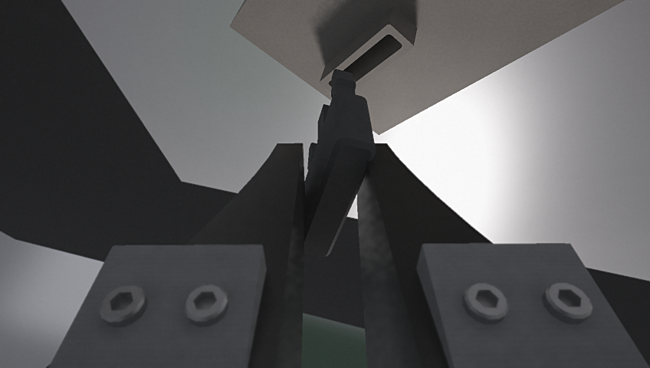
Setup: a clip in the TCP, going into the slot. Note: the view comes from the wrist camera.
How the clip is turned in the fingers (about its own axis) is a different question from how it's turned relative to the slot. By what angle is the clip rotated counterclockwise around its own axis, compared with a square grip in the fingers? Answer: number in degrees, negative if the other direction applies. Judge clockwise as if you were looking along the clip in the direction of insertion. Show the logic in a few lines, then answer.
Across its leading end, its midline runs from (320, 112) to (338, 116)
Square in the fingers, that would run from (320, 114) to (338, 114)
So it's rolled about 16° clockwise
Final answer: -16
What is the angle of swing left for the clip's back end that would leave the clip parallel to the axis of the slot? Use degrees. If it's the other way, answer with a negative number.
11
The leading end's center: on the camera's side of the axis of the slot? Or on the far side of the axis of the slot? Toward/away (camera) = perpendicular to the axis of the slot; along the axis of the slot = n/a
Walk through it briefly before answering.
Leading end at (329, 114), slot at (362, 66)
Gap along the axis ≈ 27.7 mm
Pushed straight in, it lands at (349, 52)
Its miss has a component of 9.9 px towards the camera
Scale that way ≈ 2.31 px/mm
Offset = 9.9 / 2.31 = 4.3 mm
Final answer: camera's side
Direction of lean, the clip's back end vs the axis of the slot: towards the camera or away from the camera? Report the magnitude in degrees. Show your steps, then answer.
If it were straight, the clip would be seen about 51° from end-on
It's seen about 30° from end-on
Its back end leans 51 - 30 = 21° towards the camera, so its leading end points away from the camera
Final answer: 21° towards
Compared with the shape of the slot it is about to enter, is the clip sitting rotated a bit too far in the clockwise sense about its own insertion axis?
No
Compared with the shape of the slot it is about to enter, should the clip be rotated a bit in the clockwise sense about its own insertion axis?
Yes
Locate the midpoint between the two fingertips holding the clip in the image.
(331, 172)
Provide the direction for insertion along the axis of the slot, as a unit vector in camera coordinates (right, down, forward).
[0.25, -0.84, 0.49]
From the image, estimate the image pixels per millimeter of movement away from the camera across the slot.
2.2
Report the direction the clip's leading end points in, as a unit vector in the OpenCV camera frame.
[-0.01, -0.65, 0.76]
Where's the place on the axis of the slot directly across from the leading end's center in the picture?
(344, 128)
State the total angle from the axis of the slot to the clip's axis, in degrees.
24
